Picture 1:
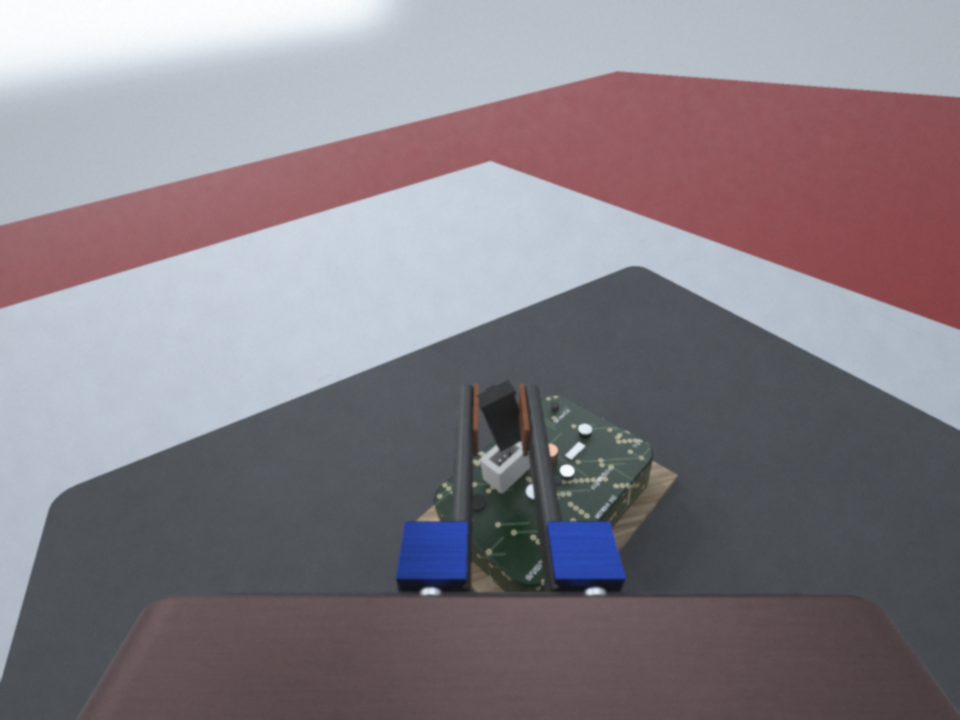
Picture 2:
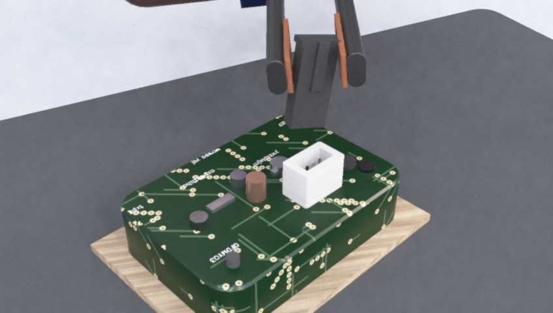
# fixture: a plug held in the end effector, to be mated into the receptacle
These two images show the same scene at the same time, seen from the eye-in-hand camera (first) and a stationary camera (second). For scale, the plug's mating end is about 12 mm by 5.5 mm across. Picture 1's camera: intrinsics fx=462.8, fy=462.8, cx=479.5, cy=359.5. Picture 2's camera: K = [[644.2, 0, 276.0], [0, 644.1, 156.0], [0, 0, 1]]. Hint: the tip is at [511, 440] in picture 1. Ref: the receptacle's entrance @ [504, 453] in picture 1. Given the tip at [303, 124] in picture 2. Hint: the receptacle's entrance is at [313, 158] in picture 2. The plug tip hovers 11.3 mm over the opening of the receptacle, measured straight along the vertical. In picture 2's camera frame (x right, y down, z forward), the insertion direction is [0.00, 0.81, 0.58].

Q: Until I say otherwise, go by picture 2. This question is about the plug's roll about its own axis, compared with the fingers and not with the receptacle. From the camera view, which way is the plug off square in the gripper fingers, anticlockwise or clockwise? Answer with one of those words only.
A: anticlockwise
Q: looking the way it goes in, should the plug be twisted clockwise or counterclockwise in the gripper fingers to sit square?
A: clockwise
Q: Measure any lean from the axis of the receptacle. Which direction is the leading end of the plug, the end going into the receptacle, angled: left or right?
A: left
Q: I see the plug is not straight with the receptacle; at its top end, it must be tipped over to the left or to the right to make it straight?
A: It must be tipped to the left.
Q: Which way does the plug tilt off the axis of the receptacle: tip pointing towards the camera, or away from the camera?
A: towards
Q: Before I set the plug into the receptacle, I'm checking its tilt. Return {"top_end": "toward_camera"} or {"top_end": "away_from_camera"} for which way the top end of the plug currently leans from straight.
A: {"top_end": "away_from_camera"}
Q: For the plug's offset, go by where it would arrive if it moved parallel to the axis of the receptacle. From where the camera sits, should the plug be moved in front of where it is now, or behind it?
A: in front
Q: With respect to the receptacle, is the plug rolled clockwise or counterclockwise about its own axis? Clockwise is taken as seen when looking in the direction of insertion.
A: clockwise
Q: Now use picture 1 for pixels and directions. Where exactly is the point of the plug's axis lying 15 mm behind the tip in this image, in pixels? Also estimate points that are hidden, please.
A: [503, 417]
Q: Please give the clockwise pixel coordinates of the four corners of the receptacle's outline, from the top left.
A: [488, 459], [509, 440], [520, 448], [499, 467]
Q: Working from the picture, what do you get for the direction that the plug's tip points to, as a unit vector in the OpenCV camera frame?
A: [0.24, 0.68, 0.70]
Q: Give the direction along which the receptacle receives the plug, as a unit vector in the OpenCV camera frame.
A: [0.11, 0.77, 0.63]
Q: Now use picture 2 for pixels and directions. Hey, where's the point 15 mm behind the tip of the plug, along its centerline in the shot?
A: [311, 81]
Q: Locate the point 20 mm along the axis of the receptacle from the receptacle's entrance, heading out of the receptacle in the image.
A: [316, 105]
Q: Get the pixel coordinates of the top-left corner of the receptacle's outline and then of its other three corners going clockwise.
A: [293, 162], [319, 147], [333, 155], [307, 171]
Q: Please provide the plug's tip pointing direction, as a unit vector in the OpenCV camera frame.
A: [-0.14, 0.87, 0.48]
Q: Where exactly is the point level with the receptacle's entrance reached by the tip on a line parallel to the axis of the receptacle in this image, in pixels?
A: [302, 153]
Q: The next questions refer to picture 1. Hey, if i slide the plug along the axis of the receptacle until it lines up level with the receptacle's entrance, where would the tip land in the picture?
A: [513, 458]
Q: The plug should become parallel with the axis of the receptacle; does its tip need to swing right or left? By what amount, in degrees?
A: 8° left
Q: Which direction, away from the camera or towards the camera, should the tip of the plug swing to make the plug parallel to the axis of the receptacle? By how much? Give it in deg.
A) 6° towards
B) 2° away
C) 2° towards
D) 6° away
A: A
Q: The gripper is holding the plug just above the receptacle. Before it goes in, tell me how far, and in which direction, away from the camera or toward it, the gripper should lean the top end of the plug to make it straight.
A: 6 degrees, away from the camera
